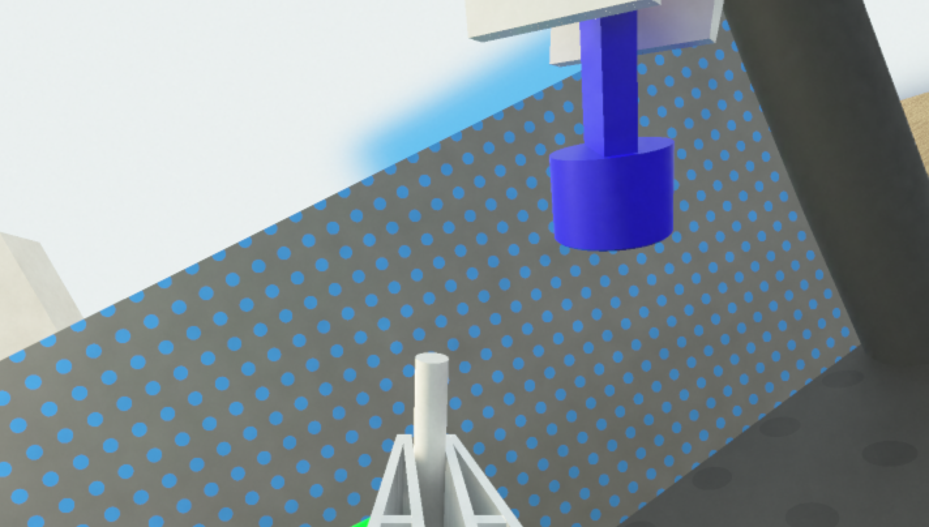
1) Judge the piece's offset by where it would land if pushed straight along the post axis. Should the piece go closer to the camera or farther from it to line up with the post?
Farther
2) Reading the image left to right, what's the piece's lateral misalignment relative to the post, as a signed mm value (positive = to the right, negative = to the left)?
+23.0 mm
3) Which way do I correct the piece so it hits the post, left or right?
left
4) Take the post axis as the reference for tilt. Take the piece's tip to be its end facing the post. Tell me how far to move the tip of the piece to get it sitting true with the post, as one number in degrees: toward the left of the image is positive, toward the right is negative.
8°
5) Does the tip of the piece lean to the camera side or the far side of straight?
It leans to the far side, by 11°.
